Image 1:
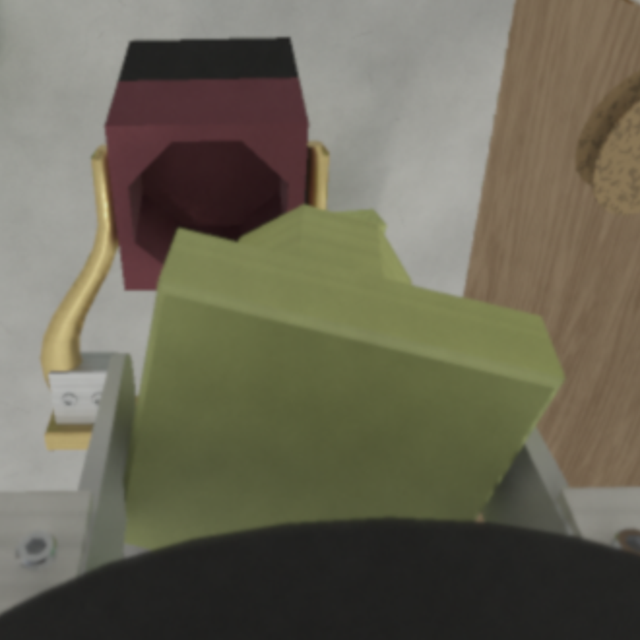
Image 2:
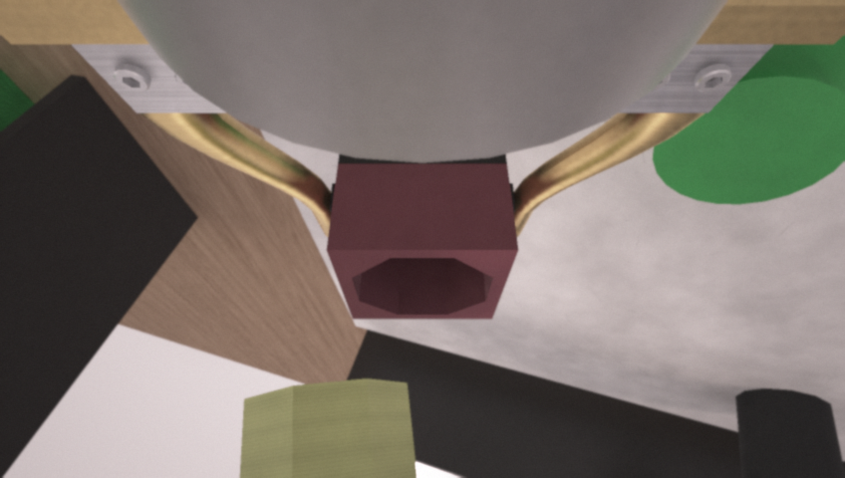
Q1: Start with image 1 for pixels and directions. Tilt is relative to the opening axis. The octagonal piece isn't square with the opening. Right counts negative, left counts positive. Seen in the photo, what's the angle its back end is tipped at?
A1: 7°

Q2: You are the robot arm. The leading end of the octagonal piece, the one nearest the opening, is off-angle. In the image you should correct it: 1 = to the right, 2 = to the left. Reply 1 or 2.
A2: 2

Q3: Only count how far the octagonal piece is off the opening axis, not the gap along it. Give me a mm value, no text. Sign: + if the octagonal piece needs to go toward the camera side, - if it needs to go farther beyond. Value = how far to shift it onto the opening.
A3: 3

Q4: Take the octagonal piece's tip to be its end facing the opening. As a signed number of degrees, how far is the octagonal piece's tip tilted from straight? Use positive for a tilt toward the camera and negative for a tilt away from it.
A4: -5°

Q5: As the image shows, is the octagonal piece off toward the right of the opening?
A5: Yes

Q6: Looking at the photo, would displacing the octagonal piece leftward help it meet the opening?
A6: Yes
